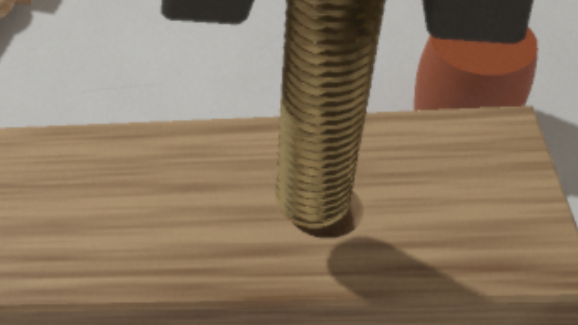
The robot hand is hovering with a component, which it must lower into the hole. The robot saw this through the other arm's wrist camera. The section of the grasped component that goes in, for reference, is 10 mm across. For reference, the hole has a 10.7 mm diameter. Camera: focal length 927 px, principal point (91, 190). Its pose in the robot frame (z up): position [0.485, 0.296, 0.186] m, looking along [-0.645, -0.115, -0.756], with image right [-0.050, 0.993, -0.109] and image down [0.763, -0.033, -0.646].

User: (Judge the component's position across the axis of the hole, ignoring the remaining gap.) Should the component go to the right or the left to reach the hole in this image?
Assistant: The right

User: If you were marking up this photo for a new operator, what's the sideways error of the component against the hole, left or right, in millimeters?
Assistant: Left, 1.8 mm

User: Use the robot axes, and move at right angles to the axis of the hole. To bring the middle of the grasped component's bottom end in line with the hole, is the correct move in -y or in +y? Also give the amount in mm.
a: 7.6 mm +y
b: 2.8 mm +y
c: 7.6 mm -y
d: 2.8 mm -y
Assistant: b
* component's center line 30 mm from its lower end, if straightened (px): (332, 22)

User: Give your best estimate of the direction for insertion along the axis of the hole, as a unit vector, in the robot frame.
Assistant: [0.00, 0.00, -1.00]

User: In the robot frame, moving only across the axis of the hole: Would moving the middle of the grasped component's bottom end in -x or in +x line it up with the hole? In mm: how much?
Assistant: -x, 4.9 mm

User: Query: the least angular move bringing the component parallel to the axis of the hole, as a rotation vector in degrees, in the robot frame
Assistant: [-1, -5, 0]

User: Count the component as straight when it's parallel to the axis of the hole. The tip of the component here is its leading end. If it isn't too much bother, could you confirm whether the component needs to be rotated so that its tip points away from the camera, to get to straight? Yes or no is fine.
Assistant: No

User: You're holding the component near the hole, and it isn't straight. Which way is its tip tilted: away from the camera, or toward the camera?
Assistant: away
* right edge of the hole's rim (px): (363, 213)
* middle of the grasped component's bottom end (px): (312, 198)
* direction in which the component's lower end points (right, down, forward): [0.13, 0.58, 0.80]
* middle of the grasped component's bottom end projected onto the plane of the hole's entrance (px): (308, 236)

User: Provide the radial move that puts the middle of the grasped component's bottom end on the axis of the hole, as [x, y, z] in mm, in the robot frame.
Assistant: [-4.9, 2.8, 0.0]
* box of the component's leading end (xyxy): [276, 170, 349, 228]
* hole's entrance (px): (324, 208)
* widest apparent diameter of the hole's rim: 77 px
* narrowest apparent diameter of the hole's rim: 57 px

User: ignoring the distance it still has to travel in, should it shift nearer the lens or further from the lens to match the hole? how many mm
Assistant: further from the lens, 5.3 mm

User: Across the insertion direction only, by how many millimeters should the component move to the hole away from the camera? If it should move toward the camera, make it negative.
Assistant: +5.3 mm
